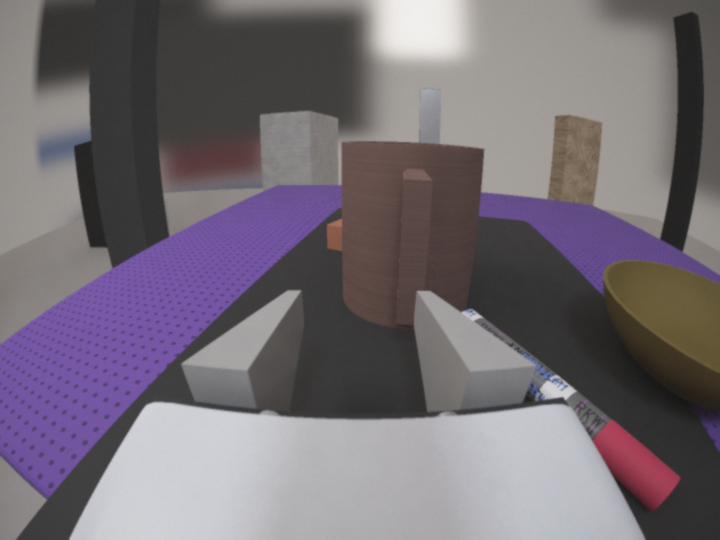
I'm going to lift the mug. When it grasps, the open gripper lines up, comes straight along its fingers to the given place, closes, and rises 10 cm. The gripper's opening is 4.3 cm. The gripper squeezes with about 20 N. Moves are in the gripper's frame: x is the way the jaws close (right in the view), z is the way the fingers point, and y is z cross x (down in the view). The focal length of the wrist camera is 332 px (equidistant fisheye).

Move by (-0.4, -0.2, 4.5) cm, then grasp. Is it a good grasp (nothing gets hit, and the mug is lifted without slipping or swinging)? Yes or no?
No
